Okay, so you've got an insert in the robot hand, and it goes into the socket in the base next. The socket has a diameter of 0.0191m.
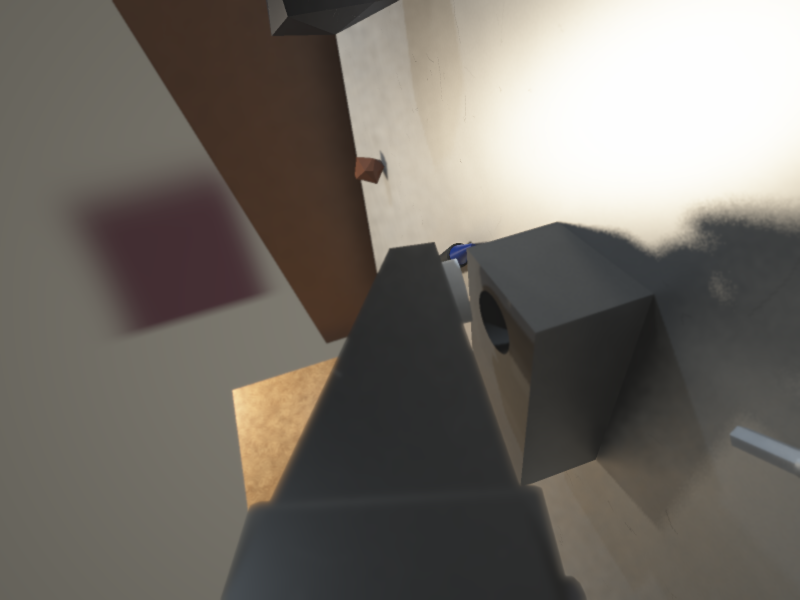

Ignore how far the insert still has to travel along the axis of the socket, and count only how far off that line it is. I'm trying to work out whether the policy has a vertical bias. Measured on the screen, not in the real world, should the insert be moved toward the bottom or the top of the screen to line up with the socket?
Bottom

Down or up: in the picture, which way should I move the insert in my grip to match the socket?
down

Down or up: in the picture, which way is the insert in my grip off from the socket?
up

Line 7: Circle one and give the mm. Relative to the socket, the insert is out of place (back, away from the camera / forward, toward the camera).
Forward, toward the camera, 5.1 mm

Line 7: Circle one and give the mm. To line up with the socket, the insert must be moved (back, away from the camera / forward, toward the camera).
Back, away from the camera, 5.1 mm

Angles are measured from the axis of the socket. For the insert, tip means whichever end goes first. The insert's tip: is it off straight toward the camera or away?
Toward, by 11°.

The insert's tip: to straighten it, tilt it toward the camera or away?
Away, by 11°.

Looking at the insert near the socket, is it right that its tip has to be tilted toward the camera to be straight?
No

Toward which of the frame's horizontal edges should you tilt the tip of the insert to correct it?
Toward the top edge
